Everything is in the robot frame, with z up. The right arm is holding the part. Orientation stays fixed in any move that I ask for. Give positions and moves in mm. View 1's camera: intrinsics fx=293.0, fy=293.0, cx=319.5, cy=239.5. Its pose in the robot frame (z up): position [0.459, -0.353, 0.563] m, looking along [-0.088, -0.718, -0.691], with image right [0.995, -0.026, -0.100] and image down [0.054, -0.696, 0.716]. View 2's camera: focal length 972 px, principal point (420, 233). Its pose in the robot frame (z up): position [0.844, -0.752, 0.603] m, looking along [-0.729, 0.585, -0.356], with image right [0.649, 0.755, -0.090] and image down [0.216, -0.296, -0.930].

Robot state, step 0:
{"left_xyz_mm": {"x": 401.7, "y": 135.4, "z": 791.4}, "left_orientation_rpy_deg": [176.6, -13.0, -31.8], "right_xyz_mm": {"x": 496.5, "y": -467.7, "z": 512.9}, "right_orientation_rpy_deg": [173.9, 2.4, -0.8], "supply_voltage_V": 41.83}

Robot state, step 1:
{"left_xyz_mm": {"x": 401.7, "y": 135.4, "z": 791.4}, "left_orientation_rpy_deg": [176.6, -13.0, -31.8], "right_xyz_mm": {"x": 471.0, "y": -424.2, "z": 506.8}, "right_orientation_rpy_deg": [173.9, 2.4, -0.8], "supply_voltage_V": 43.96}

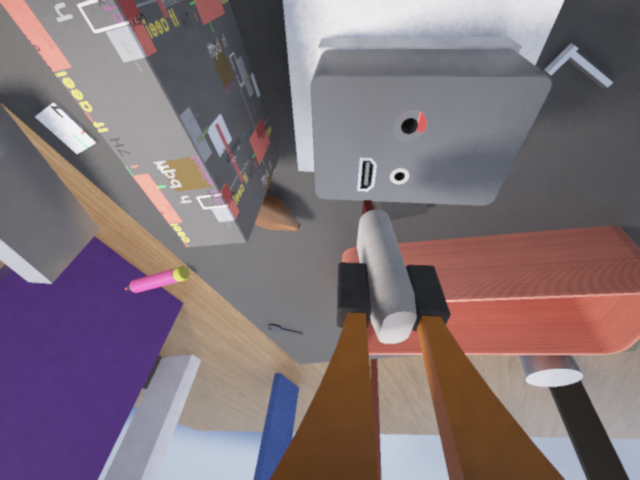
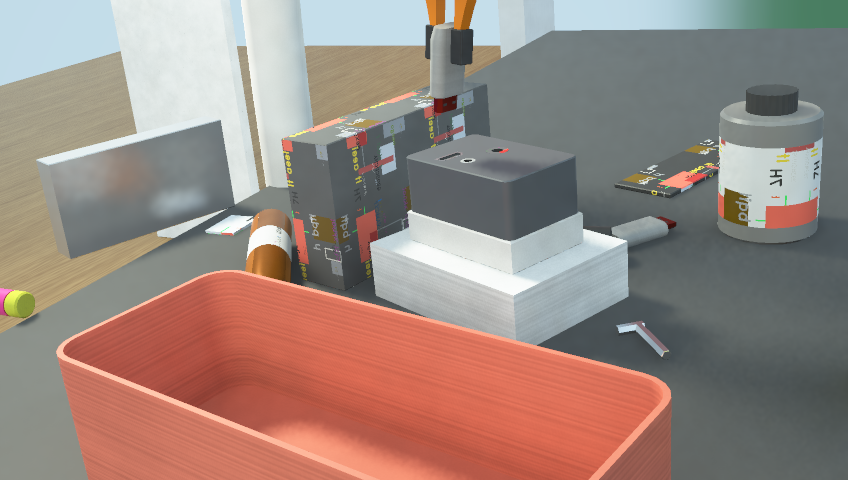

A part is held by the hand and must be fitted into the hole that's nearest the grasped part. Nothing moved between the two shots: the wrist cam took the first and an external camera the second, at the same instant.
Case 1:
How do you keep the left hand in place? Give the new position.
{"x": 401.7, "y": 135.4, "z": 791.4}
